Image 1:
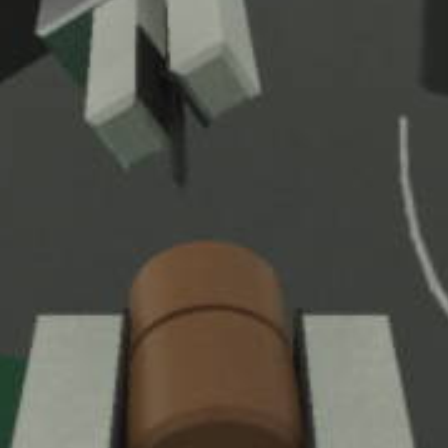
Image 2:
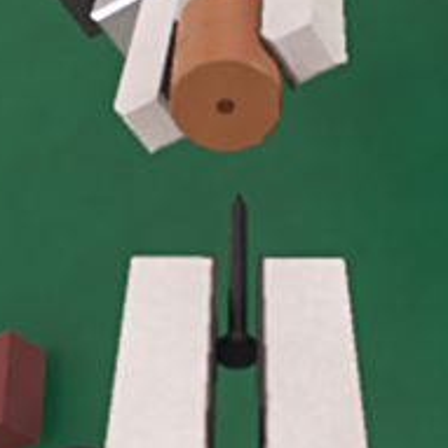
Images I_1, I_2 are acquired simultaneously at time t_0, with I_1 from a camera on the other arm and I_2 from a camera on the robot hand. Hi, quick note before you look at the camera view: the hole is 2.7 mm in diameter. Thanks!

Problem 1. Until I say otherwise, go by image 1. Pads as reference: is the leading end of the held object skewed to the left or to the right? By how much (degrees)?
0 deg
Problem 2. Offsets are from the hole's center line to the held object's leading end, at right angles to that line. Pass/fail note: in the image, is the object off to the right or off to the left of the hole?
Off to the left
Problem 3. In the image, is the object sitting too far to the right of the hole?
No
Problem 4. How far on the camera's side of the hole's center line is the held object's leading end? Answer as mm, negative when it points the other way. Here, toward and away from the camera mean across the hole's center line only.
0
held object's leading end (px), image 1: [180, 190]
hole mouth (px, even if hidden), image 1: [204, 298]
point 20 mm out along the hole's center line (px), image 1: [196, 191]
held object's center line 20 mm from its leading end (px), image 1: [176, 107]
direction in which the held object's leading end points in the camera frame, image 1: [0.05, 0.60, -0.80]
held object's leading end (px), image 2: [238, 193]
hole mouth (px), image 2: [225, 106]
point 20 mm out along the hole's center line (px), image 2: [223, 192]
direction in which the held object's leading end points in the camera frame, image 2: [0.02, -0.61, 0.79]
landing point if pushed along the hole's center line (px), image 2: [239, 103]
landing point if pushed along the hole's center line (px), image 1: [186, 302]
